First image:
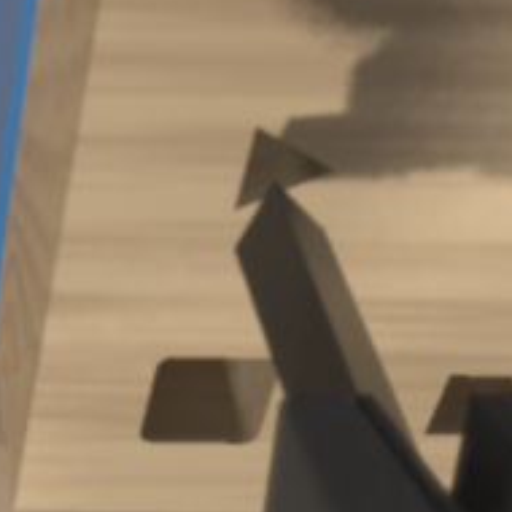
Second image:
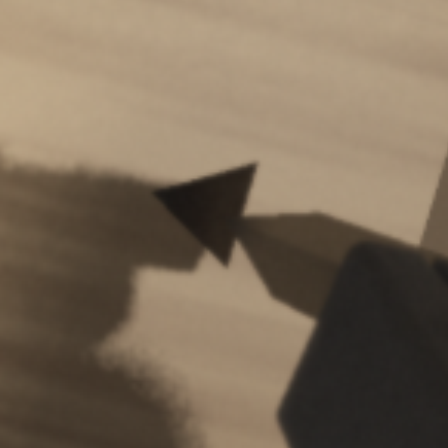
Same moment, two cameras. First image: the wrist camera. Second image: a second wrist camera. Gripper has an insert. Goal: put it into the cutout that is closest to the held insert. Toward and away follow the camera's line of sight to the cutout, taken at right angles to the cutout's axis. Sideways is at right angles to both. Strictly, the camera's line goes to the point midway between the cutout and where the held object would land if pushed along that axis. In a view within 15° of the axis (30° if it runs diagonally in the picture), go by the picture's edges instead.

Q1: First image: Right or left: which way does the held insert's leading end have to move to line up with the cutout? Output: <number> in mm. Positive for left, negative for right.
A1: -1.5
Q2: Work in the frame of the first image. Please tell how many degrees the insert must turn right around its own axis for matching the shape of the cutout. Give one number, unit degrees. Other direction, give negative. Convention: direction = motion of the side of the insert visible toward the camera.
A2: -13
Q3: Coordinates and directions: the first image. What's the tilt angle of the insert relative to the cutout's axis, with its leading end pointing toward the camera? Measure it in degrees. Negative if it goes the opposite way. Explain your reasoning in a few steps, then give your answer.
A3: Leading end at [275, 216]
20 mm back along its center line: [332, 362]
If it were straight, that would be at [332, 363]
The difference has a component of 0.2 px toward the camera
At about 8.19 px/mm, that's 0.2 / 8.19 = 0.0 mm
Its back end leans asin(0.0 / 20) = 0° that way
=> 0
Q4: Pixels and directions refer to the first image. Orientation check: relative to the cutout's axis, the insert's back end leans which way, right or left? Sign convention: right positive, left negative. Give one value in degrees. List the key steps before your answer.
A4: Leading end at [275, 216]
20 mm back along its center line: [332, 362]
If it were straight, that would be at [332, 363]
The difference has a component of 0.0 px right
At about 12.51 px/mm, that's 0.0 / 12.51 = 0.0 mm
Its back end leans asin(0.0 / 20) = 0° that way
=> 0
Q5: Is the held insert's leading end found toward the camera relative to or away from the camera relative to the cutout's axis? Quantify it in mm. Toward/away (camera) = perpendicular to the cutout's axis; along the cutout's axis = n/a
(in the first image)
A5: toward, 2.1 mm
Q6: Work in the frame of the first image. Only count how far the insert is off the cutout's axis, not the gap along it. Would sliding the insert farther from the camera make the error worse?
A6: No
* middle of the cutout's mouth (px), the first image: [274, 170]
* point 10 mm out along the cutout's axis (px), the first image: [300, 232]
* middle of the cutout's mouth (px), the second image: [212, 207]
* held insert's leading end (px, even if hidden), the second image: [269, 241]
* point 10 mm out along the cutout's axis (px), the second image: [252, 224]
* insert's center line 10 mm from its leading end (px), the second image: [316, 261]
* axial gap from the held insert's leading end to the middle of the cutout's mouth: 9.0 mm
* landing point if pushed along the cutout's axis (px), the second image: [232, 225]
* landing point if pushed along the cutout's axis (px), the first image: [254, 160]
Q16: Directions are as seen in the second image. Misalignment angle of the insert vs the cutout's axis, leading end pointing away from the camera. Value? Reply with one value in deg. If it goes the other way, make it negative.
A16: 0
